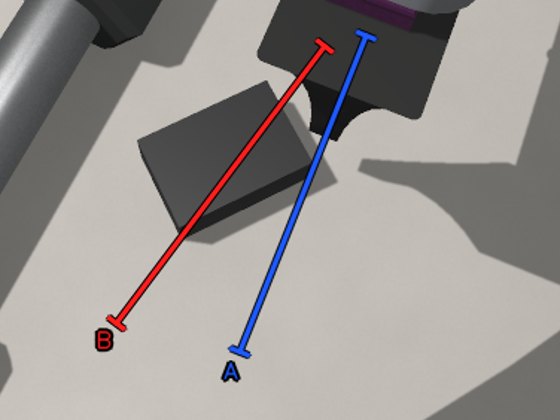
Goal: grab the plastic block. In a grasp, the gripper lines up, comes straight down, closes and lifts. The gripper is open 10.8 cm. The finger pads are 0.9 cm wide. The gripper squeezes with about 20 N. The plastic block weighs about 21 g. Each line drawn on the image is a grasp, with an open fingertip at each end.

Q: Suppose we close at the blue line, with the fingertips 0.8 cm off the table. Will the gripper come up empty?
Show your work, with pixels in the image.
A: Open fingertips: [239, 351] and [366, 35]
Way in: clear.
The fingers overlap it by 1.0 cm from their tips.
They only catch its edge, so the first finger pushes it aside.
Answer: Yes
